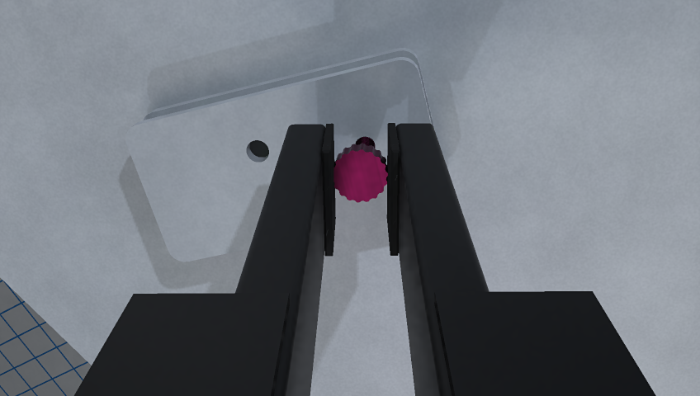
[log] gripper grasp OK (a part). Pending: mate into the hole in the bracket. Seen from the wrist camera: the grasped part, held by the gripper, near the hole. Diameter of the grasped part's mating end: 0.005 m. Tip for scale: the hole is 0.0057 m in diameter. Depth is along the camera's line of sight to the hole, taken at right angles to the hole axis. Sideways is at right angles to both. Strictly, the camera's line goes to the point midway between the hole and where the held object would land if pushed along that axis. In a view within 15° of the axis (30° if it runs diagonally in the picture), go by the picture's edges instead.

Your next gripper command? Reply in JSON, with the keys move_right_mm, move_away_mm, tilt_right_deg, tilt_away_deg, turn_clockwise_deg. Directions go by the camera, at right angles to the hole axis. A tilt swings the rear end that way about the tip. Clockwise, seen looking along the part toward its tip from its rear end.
{"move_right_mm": -23.5, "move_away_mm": 13.4, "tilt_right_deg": -1, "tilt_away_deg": 1, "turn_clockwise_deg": 0}
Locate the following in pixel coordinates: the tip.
[365, 146]
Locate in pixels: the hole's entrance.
[257, 151]
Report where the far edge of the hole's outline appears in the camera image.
[253, 161]
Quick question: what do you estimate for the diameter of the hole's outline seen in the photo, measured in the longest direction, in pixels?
23 px
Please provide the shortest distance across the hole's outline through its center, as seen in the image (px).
21 px
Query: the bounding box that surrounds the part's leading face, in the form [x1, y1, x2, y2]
[355, 136, 375, 155]
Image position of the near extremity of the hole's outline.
[261, 141]
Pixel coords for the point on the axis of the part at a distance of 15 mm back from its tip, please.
[361, 166]
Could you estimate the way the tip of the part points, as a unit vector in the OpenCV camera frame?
[0.07, -0.37, 0.93]
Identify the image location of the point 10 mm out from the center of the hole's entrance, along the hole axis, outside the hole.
[249, 164]
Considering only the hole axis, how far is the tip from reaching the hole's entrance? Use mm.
2.9 mm
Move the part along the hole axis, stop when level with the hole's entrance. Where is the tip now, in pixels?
[365, 142]
